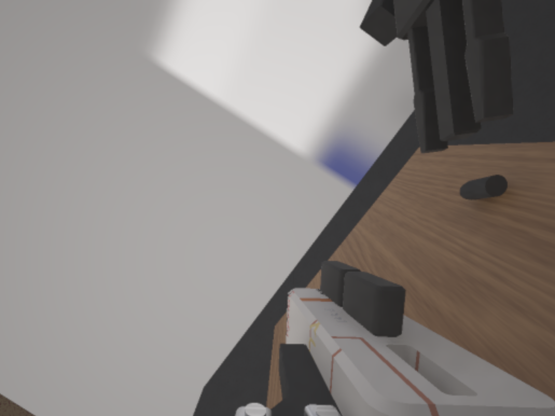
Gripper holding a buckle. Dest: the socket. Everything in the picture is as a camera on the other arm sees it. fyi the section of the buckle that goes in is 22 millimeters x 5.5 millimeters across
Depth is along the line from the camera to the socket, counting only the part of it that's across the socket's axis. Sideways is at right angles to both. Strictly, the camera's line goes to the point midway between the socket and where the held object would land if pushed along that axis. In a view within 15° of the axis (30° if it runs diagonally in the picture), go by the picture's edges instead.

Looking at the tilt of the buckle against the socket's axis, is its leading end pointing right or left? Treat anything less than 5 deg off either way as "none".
Right
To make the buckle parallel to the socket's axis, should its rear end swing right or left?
Right
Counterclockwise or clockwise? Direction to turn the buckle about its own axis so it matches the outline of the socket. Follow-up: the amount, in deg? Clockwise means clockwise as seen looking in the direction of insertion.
Counterclockwise, 1 deg
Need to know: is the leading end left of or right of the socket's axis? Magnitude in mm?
Right, 2 mm
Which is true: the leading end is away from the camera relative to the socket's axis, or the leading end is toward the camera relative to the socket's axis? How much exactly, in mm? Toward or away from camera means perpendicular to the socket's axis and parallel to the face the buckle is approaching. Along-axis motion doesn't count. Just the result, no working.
Away, 7 mm
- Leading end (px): (460, 136)
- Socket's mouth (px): (424, 365)
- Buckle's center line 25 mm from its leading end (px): (447, 21)
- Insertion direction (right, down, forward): [-0.02, 0.99, 0.13]
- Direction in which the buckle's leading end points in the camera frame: [0.11, 0.99, 0.01]
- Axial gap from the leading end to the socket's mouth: 50 mm
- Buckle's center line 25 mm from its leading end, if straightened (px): (474, 10)
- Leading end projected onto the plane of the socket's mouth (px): (435, 357)
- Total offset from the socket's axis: 7 mm
